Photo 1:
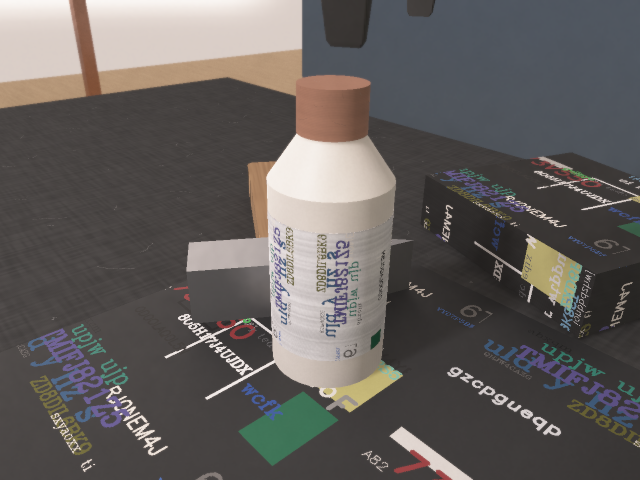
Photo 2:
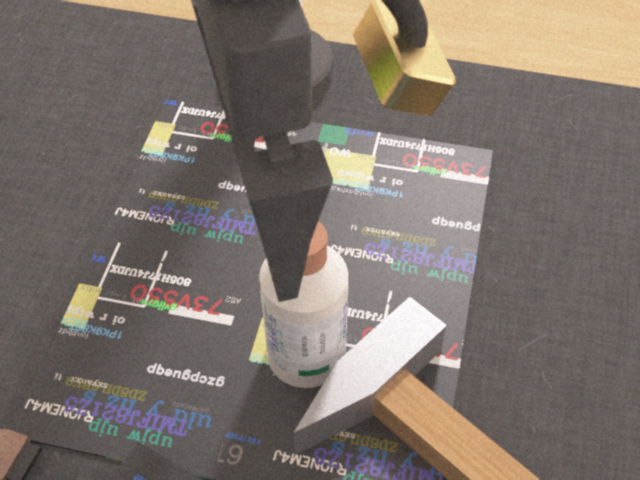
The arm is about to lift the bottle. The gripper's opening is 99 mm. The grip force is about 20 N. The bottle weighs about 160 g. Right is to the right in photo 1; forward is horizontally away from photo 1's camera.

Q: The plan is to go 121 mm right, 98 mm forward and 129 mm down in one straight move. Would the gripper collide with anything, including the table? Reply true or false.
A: true
